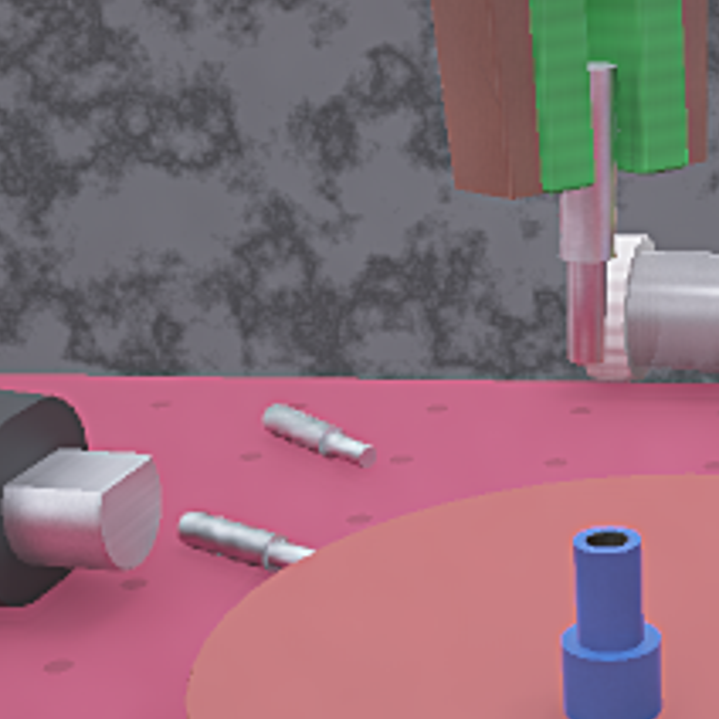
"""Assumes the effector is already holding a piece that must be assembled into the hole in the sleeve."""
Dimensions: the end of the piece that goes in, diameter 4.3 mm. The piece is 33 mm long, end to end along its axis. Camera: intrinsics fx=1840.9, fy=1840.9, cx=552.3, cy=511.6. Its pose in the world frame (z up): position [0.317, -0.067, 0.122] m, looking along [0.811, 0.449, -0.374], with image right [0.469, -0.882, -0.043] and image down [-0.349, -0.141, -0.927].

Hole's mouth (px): (607, 539)
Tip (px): (586, 359)
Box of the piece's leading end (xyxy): [568, 354, 605, 365]
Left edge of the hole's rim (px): (586, 540)
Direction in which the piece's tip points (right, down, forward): [0.00, 0.94, 0.35]
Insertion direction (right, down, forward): [0.04, 0.93, 0.37]
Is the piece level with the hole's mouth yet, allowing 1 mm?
No
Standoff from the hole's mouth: 22.5 mm
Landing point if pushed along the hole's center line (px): (593, 541)
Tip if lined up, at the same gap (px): (601, 358)
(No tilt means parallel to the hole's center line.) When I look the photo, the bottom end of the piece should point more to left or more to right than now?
right
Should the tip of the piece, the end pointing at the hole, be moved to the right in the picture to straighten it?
Yes
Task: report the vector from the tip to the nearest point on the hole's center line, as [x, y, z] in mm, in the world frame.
[1.2, -1.2, 0.0]
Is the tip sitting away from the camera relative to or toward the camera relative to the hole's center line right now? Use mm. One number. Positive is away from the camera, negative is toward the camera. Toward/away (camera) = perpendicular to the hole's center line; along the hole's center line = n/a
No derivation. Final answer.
-0.5
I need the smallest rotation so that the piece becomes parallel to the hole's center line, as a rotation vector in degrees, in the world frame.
[-1, -2, 0]
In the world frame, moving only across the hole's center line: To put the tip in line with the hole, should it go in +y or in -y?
-y
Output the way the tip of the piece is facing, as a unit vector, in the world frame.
[-0.04, 0.02, -1.00]
